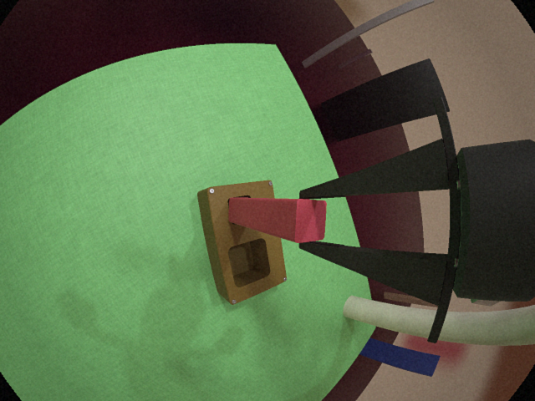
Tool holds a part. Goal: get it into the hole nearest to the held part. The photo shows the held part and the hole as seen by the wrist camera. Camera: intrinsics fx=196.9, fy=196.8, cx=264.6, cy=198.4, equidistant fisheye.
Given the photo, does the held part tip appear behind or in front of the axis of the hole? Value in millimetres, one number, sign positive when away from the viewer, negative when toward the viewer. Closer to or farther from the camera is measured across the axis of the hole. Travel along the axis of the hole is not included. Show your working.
Tip at [240, 209], hole at [241, 209]
Gap along the axis ≈ 3.8 mm
Pushed straight in, it lands at [238, 210]
Its miss has a component of 2.5 px toward the viewer
Scale that way ≈ 0.66 px/mm
Offset = 2.5 / 0.66 = 3.8 mm
So: -3.8
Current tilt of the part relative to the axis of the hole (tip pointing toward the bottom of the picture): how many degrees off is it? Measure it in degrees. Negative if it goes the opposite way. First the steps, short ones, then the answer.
Tip at [240, 209]
50 mm back along its center line: [258, 212]
If it were straight, that would be at [261, 208]
The difference has a component of 3.7 px toward the bottom of the picture
At about 0.91 px/mm, that's 3.7 / 0.91 = 4.1 mm
Its back end leans asin(4.1 / 50) = 5° that way, so its tip points toward the top of the picture
So: -5
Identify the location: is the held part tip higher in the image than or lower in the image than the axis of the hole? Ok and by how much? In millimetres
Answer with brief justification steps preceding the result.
Tip at [240, 209], hole at [241, 209]
Gap along the axis ≈ 3.8 mm
Pushed straight in, it lands at [238, 210]
Its miss has a component of 0.4 px toward the bottom of the picture
Scale that way ≈ 0.75 px/mm
Offset = 0.4 / 0.75 = 0.5 mm
So: 0.5 mm lower
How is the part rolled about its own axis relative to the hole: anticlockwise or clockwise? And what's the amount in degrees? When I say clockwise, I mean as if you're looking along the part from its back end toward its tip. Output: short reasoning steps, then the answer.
Across its tip, its midline runs from [239, 221] to [240, 197]
Matched to the hole, that would run from [241, 221] to [238, 198]
So it's rolled about 11° clockwise
So: 11 degrees clockwise
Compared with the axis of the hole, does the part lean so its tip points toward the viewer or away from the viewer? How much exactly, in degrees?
4 degrees away
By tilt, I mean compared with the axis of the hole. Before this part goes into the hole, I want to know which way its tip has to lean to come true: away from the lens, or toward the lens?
Toward the lens
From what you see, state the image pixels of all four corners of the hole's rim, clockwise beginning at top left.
[227, 198], [250, 194], [254, 219], [231, 225]
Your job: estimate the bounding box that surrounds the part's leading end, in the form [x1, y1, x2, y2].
[228, 197, 251, 221]
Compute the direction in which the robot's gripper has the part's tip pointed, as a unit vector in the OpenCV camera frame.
[-0.51, -0.01, 0.86]
